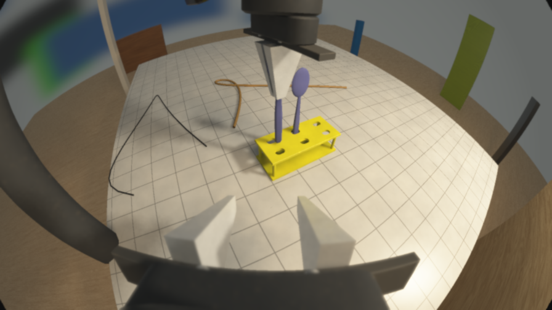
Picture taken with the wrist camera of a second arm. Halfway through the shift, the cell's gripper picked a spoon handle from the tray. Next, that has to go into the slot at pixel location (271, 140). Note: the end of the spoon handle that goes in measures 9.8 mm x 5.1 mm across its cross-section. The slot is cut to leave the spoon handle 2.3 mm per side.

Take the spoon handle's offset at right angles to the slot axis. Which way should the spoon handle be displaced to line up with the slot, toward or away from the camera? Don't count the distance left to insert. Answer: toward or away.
away
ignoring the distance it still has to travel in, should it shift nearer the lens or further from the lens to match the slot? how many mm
further from the lens, 6.3 mm
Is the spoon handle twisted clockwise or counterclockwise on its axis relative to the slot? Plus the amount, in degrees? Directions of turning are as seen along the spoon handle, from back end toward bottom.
Unclear from this view: somewhere between 36 degrees clockwise and 13 degrees counterclockwise. I'd look again from closer, or from another side.
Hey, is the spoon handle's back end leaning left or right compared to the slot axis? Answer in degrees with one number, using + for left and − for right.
1
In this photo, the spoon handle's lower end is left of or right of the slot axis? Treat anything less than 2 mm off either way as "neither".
Right
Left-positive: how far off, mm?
-9.6 mm
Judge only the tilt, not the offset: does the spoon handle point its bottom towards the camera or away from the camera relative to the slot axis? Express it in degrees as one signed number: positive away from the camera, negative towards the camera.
2
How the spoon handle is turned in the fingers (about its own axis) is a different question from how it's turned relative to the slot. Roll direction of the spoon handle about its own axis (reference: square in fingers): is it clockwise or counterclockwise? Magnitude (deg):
Can't tell exactly from this view: somewhere between 43 degrees clockwise and 6 degrees counterclockwise. A closer look or another angle would help.
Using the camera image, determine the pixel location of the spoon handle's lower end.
(278, 142)
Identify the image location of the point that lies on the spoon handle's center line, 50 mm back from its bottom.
(278, 113)
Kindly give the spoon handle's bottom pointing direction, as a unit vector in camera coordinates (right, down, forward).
[0.00, 0.65, 0.76]
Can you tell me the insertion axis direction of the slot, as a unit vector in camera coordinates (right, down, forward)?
[-0.02, 0.67, 0.74]
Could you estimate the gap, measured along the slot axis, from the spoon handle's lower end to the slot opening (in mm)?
3.9 mm
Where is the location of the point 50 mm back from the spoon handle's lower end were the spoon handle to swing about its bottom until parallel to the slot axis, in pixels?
(279, 112)
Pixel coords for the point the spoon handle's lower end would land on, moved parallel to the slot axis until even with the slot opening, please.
(278, 144)
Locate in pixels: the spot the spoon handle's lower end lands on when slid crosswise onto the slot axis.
(271, 138)
